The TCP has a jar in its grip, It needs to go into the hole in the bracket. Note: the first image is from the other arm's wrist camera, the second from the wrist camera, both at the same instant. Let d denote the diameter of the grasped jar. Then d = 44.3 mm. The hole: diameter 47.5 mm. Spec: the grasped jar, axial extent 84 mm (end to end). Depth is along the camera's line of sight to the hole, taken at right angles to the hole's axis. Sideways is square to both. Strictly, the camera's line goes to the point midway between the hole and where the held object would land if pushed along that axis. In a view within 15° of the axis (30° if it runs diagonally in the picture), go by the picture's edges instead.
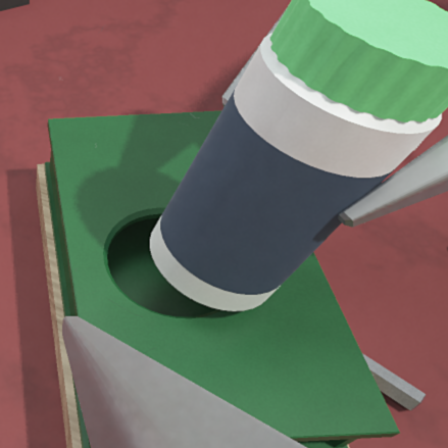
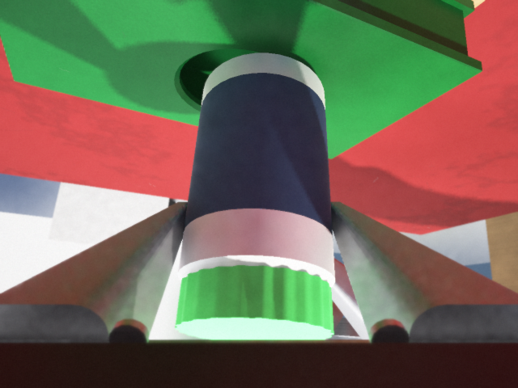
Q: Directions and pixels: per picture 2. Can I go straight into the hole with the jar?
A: Not yet. Swing the jar's back end 11° further from the camera, pivoting on its leading end. Move the jar 9.1 mm to the left and 6.7 mm further from the camera. Then slide it straight in.
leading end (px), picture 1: (208,262)
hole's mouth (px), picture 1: (173,259)
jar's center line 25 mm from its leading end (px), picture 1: (247,210)
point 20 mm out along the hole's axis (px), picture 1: (189,222)
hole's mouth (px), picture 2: (240,91)
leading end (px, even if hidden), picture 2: (263,96)
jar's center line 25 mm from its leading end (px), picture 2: (261,152)
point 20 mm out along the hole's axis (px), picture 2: (236,138)
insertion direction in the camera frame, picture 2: [0.06, -0.95, 0.30]
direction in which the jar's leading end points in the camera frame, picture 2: [0.04, -0.88, 0.47]
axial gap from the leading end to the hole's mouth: 5.3 mm
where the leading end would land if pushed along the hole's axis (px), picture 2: (264,84)
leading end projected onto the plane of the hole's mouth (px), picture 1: (203,271)
